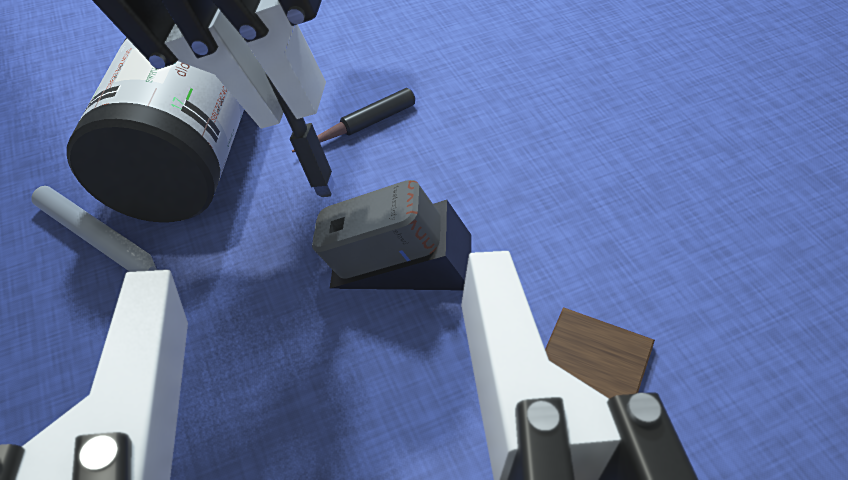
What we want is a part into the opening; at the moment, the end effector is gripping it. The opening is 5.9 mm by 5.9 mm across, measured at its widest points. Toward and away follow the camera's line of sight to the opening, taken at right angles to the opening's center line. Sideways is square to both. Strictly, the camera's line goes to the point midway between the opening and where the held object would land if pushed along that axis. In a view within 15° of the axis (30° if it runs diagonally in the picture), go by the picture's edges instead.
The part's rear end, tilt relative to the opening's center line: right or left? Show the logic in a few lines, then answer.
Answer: Tip at (327, 193)
30 mm back along its center line: (297, 123)
If it were straight, that would be at (277, 134)
The difference has a component of 22.8 px right
At about 3.14 px/mm, that's 22.8 / 3.14 = 7.3 mm
Its rear end leans asin(7.3 / 30) = 14° that way, so its tip points left
So: Right
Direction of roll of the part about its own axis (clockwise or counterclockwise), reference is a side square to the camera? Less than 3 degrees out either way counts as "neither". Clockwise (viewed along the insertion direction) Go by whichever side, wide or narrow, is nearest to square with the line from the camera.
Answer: Clockwise
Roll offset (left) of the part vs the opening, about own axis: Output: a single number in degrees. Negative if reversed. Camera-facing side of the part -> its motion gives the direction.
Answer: 3
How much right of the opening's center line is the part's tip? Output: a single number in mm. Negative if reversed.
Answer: 4.8
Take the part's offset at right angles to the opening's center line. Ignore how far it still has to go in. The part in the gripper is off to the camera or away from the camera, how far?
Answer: Away from the camera, 3.0 mm.
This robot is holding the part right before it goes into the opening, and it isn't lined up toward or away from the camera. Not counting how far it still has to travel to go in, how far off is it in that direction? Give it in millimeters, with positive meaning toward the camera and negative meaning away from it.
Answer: -3.0 mm
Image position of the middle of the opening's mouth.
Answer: (336, 225)
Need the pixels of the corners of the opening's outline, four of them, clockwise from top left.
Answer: (330, 221), (344, 216), (343, 229), (328, 233)
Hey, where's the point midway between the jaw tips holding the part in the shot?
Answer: (293, 104)
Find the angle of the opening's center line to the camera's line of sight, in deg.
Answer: 53
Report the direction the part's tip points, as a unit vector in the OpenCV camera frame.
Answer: [0.24, 0.71, 0.66]
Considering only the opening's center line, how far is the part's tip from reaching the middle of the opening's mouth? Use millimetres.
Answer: 10.6 mm
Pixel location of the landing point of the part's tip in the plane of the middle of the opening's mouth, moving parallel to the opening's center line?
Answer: (343, 212)
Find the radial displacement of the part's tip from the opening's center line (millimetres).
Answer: 5.7
